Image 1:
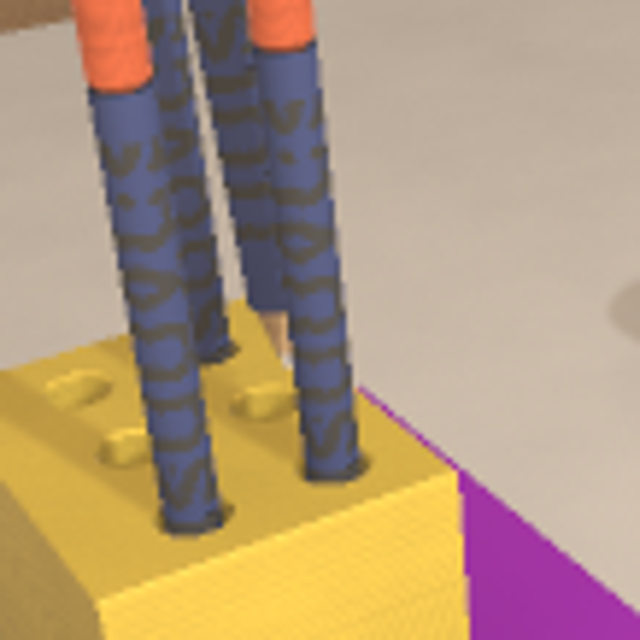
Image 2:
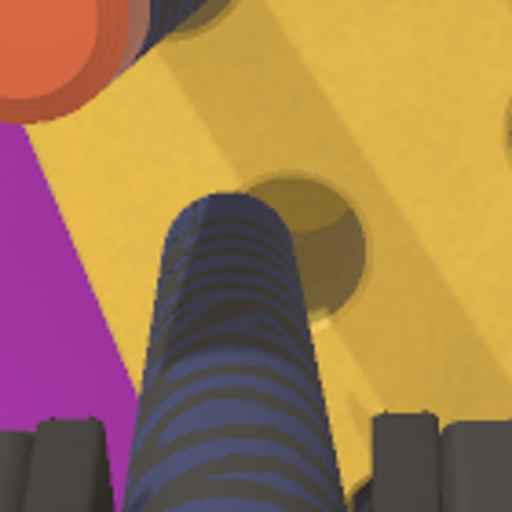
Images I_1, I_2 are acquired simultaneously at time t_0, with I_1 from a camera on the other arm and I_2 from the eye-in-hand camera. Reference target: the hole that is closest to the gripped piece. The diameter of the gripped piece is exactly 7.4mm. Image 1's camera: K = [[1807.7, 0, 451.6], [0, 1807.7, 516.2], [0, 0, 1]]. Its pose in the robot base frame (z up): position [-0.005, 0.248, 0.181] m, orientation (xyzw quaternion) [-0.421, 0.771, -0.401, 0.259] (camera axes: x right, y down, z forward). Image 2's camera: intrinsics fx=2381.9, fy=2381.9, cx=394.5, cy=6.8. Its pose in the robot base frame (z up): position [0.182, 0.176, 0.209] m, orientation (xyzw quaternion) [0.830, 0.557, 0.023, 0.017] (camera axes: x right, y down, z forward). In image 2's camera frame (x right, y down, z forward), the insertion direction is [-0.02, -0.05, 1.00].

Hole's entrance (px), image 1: [266, 403]
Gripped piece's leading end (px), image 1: [288, 367]
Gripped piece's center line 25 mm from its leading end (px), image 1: [256, 200]
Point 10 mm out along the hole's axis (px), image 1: [257, 340]
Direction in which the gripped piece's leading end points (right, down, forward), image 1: [0.12, 0.83, 0.55]
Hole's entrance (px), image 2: [290, 253]
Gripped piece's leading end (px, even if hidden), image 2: [227, 231]
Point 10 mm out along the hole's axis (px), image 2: [286, 279]
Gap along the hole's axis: 6.5 mm
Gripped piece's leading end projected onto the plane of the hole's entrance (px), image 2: [232, 216]
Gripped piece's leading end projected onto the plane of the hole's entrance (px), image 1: [293, 408]

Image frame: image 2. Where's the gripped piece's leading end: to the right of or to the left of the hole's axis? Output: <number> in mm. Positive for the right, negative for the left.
-3.6

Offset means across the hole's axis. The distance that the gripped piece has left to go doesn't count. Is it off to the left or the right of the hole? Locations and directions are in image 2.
left

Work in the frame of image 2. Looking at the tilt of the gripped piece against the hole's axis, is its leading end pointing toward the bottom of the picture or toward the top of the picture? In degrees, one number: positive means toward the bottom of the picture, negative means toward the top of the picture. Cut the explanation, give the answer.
0

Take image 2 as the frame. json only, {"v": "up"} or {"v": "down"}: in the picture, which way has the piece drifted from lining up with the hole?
{"v": "up"}

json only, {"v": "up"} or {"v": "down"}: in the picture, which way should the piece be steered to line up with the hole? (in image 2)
{"v": "down"}

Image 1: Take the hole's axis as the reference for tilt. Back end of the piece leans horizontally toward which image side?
Left

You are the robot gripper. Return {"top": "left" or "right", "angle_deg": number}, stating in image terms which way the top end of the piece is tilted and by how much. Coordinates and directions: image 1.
{"top": "left", "angle_deg": 3}
